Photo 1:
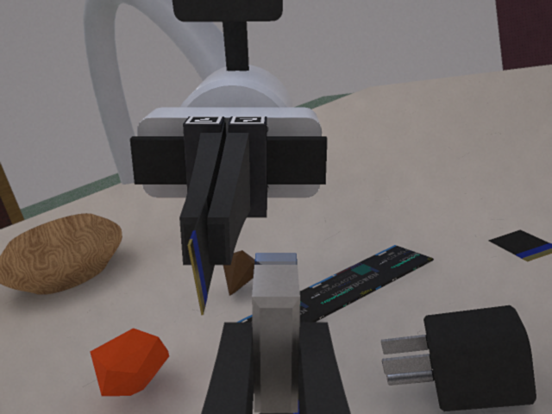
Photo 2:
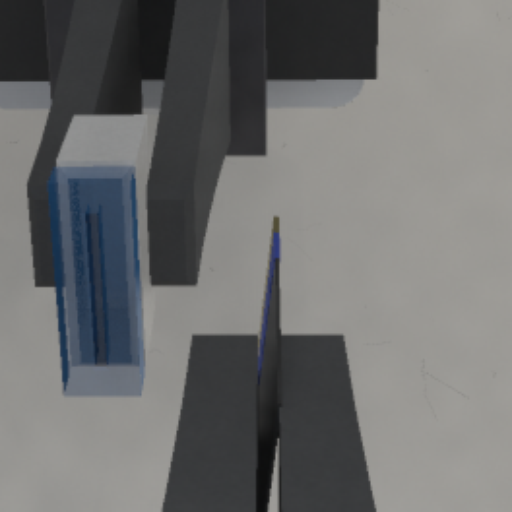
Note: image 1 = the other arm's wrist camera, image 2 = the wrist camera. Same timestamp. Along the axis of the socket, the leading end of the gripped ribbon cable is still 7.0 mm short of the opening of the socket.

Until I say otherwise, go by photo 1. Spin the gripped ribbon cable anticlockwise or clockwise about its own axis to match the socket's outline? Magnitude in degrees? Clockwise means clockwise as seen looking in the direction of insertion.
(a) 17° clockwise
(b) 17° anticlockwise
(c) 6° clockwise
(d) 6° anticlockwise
d
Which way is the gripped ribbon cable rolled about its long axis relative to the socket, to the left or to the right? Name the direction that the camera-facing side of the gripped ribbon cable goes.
left
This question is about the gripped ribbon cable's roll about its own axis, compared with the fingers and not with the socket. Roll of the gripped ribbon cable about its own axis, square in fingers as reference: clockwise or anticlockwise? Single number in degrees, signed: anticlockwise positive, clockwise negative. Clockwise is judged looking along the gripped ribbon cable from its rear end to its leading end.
-6
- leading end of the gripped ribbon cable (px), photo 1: (195, 281)
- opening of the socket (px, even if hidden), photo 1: (275, 306)
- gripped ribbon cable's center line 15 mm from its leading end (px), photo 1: (202, 257)
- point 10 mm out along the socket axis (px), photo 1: (275, 287)
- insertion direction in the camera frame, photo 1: [0.00, 0.36, -0.93]
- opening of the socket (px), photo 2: (95, 293)
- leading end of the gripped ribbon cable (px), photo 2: (266, 296)
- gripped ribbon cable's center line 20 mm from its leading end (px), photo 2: (266, 394)
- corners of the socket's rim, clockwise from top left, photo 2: (84, 215), (97, 214), (106, 368), (94, 368)
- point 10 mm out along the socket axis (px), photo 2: (85, 336)
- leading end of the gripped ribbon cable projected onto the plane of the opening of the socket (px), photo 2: (266, 267)
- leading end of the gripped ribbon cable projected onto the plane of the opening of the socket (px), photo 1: (192, 293)
